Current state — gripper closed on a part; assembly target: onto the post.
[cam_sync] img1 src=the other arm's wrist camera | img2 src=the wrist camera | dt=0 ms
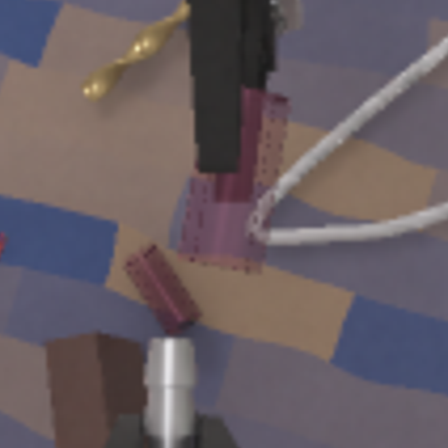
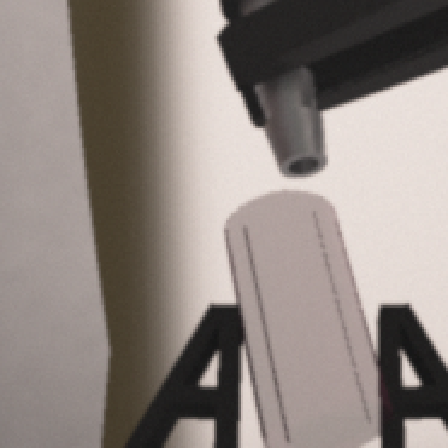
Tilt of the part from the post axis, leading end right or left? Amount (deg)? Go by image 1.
10 degrees left
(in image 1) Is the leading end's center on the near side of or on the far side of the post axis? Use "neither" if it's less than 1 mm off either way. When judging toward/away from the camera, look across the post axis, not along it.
far side
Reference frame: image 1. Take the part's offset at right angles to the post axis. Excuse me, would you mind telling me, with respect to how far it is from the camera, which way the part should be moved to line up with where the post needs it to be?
Nearer the camera
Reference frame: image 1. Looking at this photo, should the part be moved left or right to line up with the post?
It should be moved left.
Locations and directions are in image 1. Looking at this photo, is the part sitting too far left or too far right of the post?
It's sitting too far right.
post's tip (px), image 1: (171, 339)
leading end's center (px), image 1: (219, 266)
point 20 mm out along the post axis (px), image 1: (173, 207)
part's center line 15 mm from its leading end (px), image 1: (236, 171)
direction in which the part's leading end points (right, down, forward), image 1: [-0.18, 0.97, -0.13]
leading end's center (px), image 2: (280, 224)
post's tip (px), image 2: (303, 165)
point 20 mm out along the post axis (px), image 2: (337, 304)
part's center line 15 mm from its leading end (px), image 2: (304, 330)
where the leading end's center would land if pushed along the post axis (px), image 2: (263, 146)
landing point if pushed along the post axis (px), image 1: (219, 338)
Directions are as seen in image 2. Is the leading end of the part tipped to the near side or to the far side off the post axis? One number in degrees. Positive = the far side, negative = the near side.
10
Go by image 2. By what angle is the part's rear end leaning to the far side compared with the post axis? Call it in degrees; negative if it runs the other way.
-10
